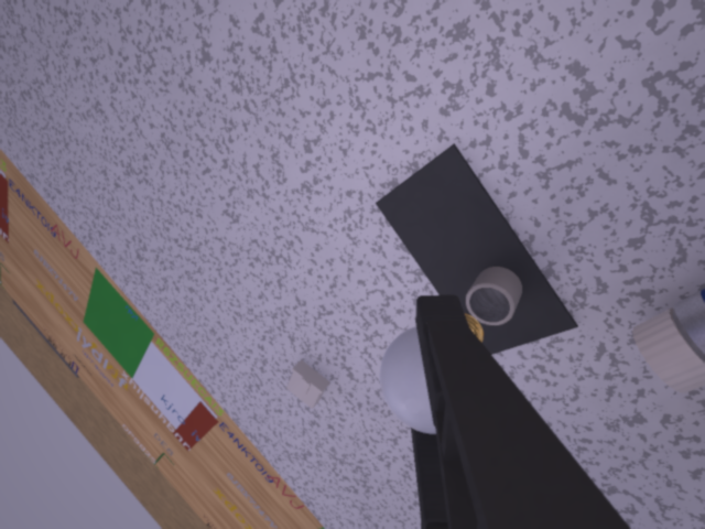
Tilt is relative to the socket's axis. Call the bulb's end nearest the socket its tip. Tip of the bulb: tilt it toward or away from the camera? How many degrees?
Toward, 8.3°
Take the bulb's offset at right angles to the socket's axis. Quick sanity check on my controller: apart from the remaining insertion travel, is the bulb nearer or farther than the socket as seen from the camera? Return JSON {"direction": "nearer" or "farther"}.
{"direction": "farther"}
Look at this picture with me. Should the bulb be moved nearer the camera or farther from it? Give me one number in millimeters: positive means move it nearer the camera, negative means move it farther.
+1.1 mm
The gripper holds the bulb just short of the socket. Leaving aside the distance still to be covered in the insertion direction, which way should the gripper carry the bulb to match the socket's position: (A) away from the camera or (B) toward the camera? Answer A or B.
B
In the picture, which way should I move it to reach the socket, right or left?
right
